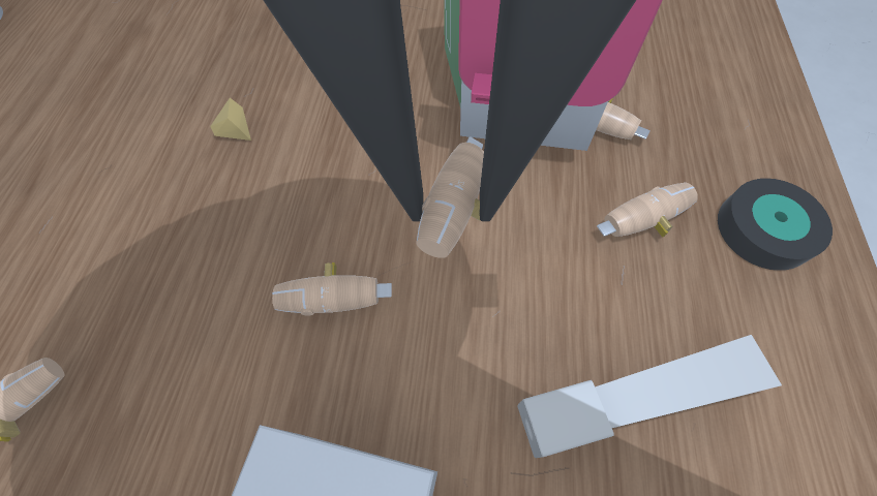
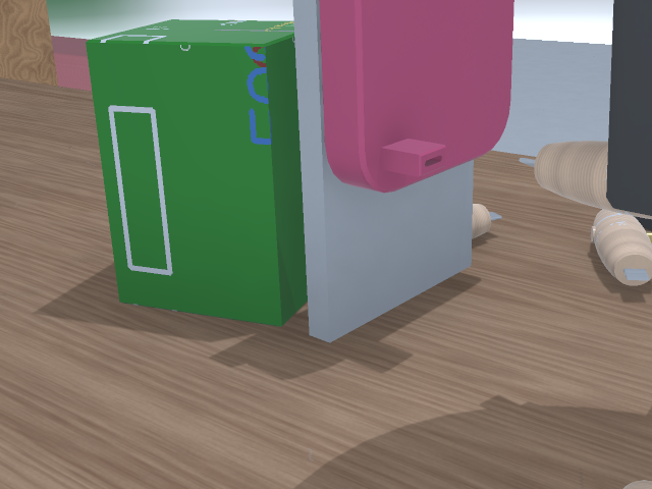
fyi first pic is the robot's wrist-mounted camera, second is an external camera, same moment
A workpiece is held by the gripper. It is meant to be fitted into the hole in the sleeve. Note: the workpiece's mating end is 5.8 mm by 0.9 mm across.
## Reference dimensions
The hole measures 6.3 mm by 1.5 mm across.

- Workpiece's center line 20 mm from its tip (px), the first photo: [458, 184]
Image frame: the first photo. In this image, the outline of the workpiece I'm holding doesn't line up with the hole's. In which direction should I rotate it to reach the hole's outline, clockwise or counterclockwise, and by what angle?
Counterclockwise, 24°.
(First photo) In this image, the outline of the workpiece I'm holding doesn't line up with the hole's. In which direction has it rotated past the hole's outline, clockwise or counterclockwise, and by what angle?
Clockwise, 24°.
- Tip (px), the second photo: [527, 162]
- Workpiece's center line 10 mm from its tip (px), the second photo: [568, 169]
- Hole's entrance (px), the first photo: [483, 99]
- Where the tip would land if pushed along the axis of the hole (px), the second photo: [433, 146]
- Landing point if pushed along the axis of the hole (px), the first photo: [484, 92]
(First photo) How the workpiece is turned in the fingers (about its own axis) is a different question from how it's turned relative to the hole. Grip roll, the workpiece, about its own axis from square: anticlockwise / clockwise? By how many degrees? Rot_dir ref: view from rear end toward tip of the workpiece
26° clockwise
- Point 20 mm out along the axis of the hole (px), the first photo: [477, 140]
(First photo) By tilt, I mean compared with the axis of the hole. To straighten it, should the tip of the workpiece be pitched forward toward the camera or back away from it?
The tip should be pitched forward toward the camera.
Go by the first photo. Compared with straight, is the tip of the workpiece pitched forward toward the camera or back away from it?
The tip is pitched back away from the camera.
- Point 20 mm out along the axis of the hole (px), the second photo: [513, 175]
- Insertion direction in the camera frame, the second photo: [-0.74, -0.21, 0.63]
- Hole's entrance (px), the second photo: [433, 161]
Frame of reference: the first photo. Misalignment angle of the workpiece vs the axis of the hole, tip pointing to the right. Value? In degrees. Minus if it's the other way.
9
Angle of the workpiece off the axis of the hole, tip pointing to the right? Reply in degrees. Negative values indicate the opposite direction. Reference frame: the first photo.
9
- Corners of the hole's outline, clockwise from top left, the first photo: [475, 97], [492, 99], [492, 102], [475, 100]
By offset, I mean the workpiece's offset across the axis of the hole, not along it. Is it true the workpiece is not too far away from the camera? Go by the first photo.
Yes
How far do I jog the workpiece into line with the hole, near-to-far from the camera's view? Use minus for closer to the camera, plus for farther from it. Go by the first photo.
+3.4 mm
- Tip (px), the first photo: [476, 141]
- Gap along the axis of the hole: 23.1 mm
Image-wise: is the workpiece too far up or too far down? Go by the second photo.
Too far up
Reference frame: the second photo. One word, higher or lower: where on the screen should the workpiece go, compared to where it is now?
lower
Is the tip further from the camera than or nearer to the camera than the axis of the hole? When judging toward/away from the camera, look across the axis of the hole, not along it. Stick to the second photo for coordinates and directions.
Nearer
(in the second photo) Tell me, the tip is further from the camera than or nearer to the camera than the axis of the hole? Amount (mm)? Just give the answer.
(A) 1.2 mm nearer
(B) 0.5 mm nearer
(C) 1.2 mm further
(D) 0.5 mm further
A
